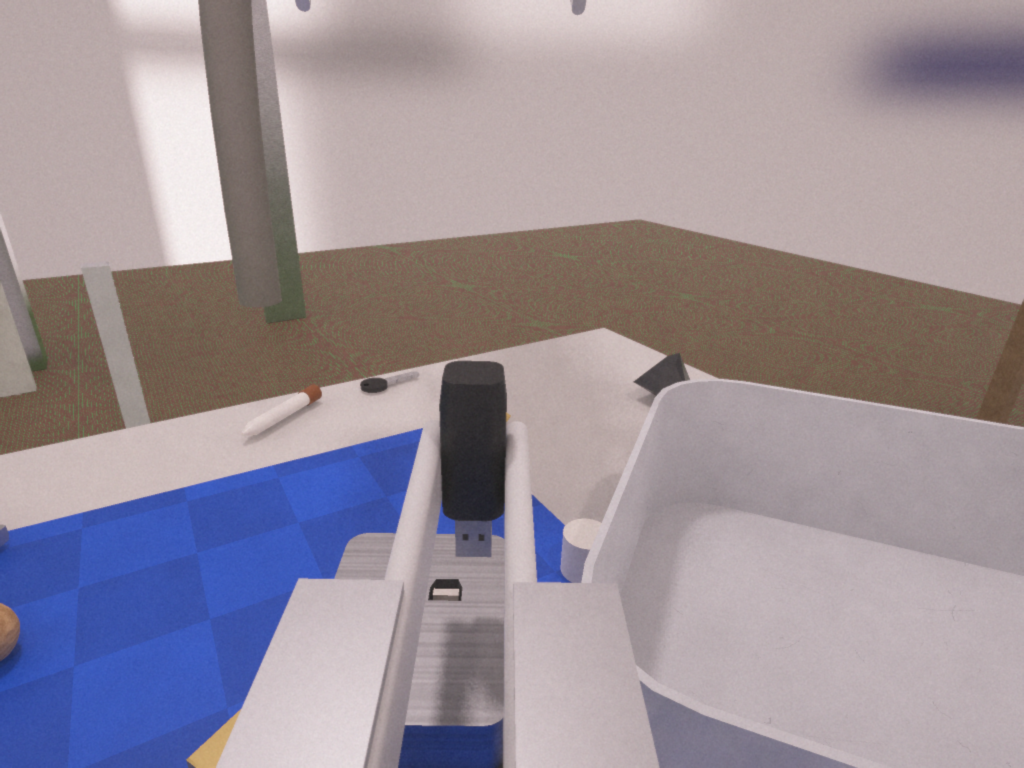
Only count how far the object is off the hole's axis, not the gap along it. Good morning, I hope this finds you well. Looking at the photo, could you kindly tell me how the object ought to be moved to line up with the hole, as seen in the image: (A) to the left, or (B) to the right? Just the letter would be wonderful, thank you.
A
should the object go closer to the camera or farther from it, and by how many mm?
farther from the camera, 7.3 mm
